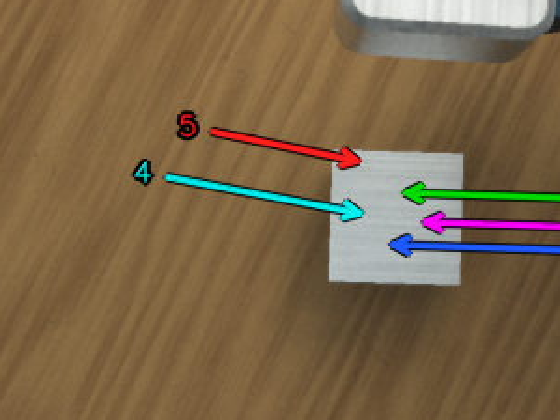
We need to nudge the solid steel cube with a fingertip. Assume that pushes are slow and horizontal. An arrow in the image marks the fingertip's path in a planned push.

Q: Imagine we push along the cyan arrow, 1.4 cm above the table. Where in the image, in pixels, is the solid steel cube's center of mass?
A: (395, 220)

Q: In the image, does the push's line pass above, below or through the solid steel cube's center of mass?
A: Through it

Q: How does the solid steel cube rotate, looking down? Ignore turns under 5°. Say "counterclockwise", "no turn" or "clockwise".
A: no turn
